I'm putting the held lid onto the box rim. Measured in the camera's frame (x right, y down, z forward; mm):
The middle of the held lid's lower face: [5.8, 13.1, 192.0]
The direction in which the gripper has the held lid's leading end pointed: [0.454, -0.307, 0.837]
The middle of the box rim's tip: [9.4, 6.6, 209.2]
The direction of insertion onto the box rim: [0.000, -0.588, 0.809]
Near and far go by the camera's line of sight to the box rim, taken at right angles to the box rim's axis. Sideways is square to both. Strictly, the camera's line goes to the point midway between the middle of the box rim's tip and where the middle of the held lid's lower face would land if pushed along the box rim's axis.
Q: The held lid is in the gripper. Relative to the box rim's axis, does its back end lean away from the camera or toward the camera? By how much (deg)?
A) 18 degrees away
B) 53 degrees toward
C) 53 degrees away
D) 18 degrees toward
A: D

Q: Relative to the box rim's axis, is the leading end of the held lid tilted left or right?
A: right

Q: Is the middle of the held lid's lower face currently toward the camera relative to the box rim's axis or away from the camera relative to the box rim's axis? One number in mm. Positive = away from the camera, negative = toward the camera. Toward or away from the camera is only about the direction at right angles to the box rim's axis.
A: -5

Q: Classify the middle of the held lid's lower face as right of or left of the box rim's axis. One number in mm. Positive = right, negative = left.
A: -3
